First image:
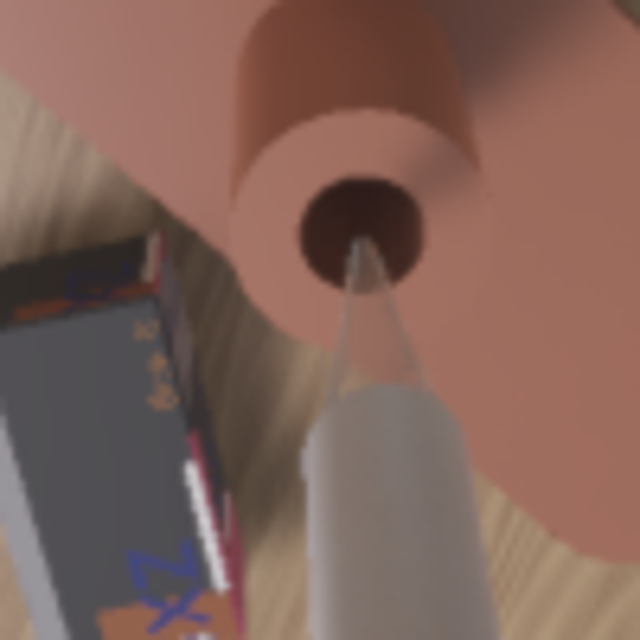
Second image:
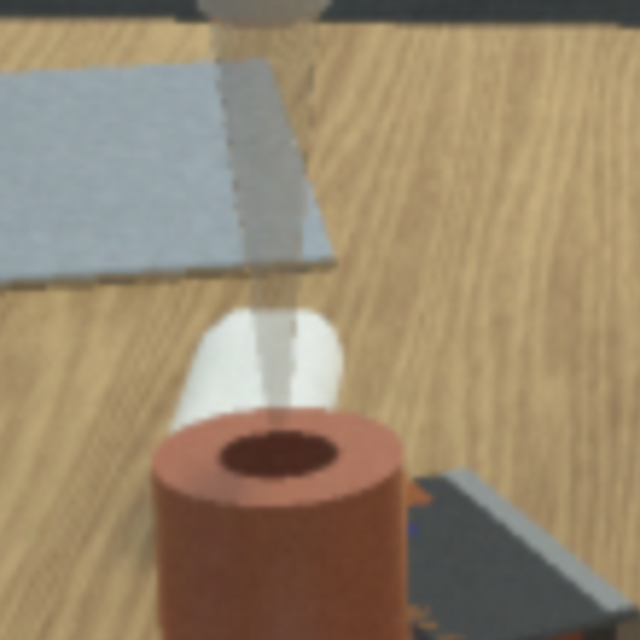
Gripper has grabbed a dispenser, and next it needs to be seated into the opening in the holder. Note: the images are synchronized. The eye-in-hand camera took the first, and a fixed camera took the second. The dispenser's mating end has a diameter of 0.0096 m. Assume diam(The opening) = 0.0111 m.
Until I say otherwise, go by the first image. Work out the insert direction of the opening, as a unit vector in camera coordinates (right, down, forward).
[0.01, -0.56, 0.83]
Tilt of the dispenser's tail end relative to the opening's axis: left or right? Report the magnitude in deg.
0°
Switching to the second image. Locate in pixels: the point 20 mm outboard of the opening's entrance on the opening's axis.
[271, 247]
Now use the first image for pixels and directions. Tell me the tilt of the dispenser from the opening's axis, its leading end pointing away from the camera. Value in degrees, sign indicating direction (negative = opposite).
0
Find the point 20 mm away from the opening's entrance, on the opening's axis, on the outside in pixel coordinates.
[372, 328]
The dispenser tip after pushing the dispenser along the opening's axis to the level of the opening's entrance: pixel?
[361, 233]
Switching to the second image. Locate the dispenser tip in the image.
[278, 422]
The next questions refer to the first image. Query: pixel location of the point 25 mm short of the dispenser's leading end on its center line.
[376, 370]
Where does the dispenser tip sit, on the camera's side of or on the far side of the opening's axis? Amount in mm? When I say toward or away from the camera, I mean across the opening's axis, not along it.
0.1 mm to the camera's side
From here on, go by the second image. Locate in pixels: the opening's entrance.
[278, 454]
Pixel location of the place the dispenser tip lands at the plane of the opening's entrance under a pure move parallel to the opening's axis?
[279, 454]
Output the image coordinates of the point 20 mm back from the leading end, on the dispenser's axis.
[270, 214]
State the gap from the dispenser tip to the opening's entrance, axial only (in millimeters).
3.2
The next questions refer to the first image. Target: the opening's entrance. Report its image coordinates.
[362, 234]
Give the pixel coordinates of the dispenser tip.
[363, 247]
